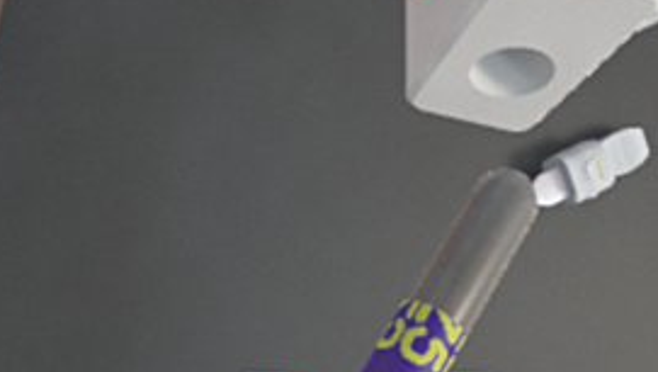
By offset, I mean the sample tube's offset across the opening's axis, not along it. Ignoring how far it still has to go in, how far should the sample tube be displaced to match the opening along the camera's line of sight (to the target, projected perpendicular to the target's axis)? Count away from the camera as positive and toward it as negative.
+1 mm

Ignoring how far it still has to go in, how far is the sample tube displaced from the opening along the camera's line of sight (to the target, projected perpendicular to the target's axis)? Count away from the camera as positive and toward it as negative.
-1 mm

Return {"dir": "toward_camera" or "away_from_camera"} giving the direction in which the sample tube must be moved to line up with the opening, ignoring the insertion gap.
{"dir": "away_from_camera"}

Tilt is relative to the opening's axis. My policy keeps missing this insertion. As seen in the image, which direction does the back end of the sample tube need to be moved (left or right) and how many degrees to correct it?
Right, 29 degrees

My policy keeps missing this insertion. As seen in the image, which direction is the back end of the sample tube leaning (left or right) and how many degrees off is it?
Left, 29 degrees

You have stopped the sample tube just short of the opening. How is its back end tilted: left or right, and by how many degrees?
Left, 29°

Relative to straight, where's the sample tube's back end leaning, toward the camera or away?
It's leaning toward the camera.
